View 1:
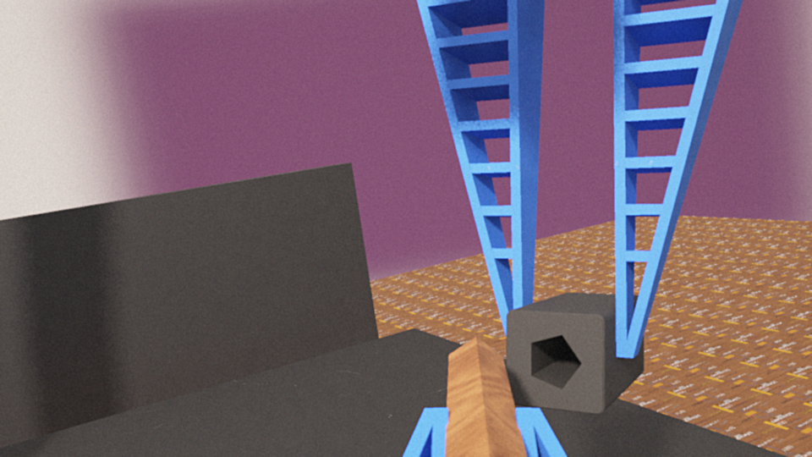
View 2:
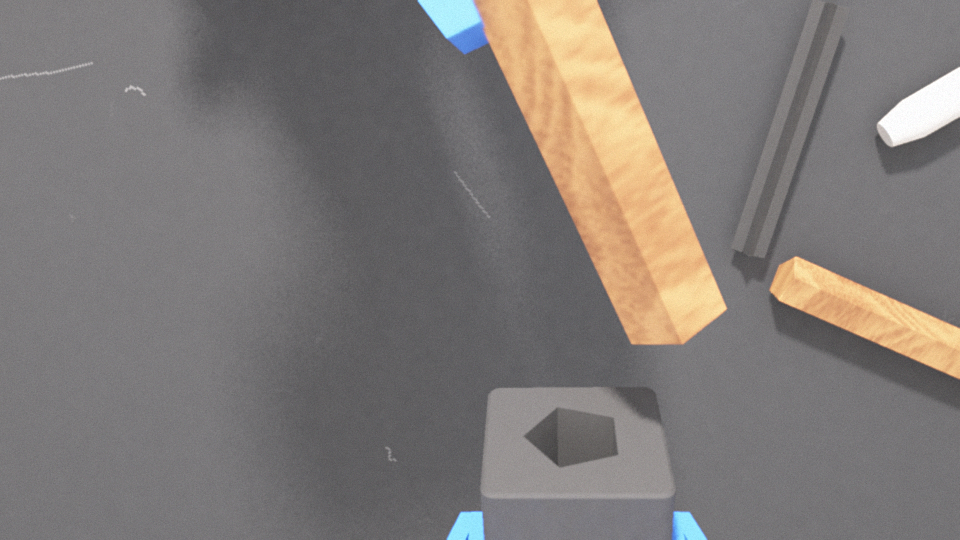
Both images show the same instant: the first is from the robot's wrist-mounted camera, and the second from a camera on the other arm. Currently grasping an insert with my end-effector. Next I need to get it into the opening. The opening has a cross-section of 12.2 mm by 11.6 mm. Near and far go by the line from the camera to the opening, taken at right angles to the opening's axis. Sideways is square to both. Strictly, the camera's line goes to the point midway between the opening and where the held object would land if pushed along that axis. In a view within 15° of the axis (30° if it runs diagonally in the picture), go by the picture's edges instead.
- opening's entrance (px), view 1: [553, 361]
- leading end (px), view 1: [475, 363]
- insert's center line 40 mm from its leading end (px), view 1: [481, 429]
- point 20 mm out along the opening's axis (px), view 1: [524, 377]
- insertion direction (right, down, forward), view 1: [0.46, -0.01, 0.89]
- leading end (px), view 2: [677, 321]
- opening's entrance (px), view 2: [574, 435]
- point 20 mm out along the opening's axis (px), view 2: [574, 296]
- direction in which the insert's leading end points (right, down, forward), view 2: [0.44, 0.84, 0.33]
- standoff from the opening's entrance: 17 mm
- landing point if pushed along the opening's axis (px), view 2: [670, 442]
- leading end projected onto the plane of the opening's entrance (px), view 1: [503, 351]
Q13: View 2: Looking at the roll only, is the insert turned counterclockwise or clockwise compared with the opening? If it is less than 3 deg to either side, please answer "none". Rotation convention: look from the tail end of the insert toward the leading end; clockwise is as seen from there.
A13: counterclockwise
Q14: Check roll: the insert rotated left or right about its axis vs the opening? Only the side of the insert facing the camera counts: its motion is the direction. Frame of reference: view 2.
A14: right
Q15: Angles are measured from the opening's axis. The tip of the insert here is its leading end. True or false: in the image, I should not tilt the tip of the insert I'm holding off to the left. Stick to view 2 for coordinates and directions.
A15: False
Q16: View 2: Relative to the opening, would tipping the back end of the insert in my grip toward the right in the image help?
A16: Yes
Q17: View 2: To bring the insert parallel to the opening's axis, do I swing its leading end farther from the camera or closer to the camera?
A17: farther
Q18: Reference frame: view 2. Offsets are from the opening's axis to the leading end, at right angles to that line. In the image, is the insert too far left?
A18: No
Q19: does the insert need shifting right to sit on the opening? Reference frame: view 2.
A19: no
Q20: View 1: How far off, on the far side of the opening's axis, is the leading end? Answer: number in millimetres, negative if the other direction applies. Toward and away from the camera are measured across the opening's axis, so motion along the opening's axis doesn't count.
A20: 10
